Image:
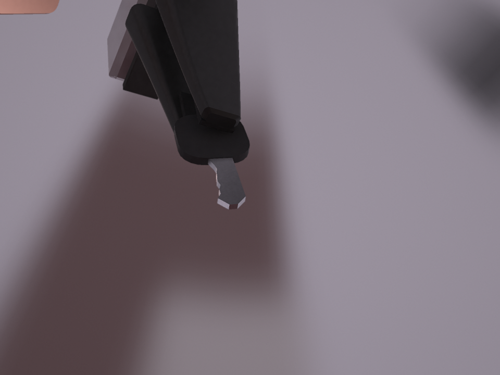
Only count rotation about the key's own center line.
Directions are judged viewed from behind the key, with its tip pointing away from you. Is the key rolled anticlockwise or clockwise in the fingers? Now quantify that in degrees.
clockwise, 19°
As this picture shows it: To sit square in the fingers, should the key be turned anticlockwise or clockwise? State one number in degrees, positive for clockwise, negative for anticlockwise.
19
